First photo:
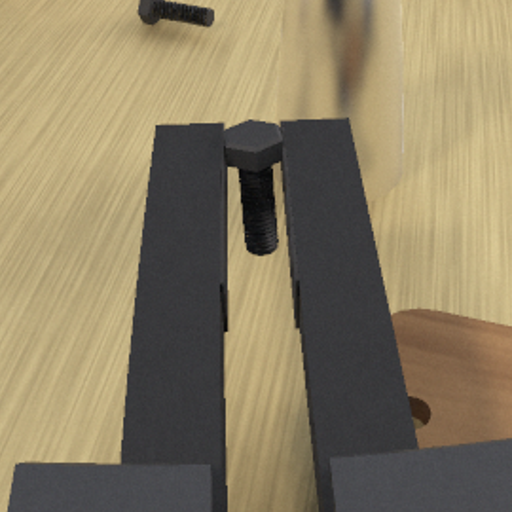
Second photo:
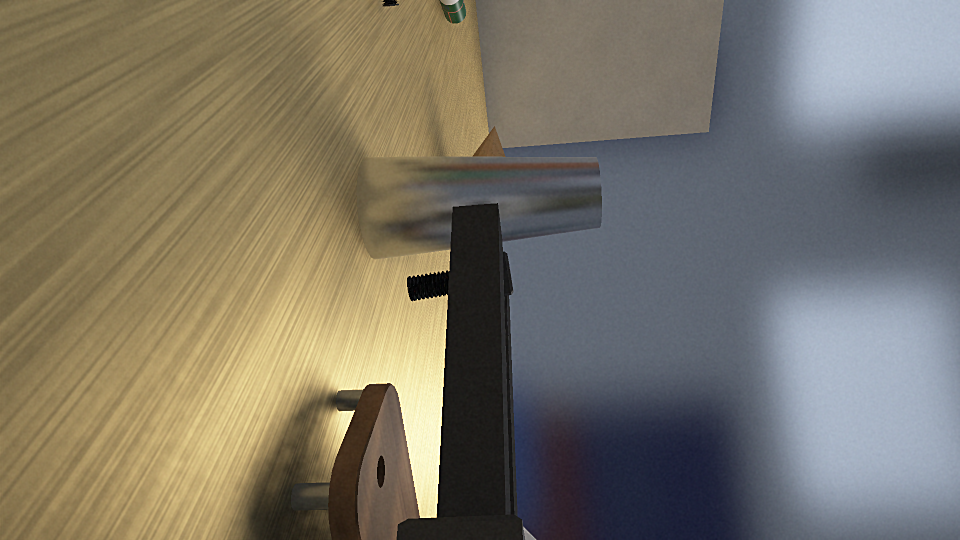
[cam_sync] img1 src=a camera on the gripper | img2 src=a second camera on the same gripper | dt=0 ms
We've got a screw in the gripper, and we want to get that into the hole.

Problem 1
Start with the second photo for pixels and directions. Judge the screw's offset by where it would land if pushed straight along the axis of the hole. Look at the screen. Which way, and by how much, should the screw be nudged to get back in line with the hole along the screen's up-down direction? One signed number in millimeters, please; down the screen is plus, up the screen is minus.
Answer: +39.6 mm

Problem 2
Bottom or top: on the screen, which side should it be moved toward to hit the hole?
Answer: bottom

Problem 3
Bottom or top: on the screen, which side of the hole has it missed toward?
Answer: top

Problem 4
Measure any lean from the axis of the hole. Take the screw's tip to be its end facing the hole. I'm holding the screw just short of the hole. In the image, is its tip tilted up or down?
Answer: Down

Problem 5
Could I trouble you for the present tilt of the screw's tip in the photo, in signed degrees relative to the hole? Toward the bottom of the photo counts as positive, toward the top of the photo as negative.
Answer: +6°
